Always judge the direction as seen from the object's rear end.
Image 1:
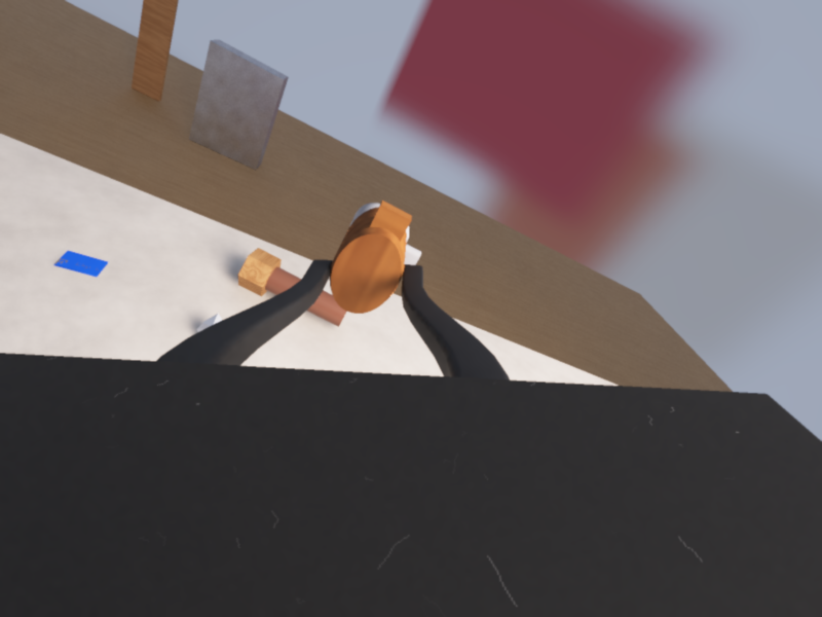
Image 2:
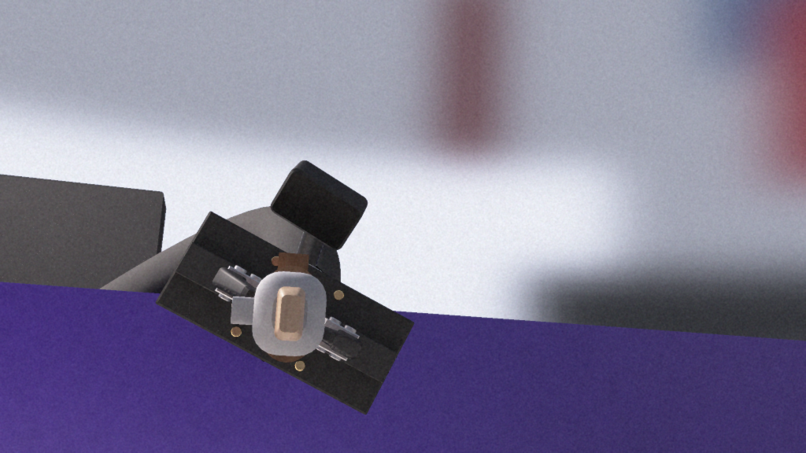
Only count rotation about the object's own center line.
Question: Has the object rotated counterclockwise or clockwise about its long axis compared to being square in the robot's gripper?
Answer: Clockwise
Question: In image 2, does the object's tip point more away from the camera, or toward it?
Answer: Toward
